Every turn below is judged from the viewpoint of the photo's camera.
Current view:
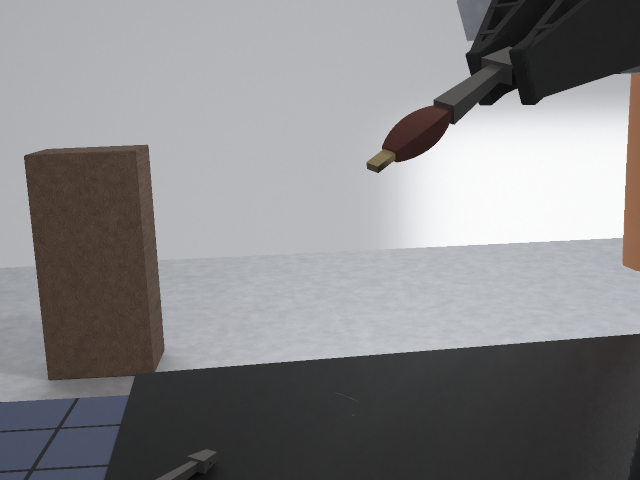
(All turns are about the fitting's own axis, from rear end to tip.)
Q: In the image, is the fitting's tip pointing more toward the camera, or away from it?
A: Toward
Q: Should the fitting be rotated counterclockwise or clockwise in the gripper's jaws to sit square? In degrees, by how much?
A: Counterclockwise, 16°
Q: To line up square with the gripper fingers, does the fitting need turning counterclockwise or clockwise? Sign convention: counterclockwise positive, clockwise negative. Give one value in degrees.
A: 16
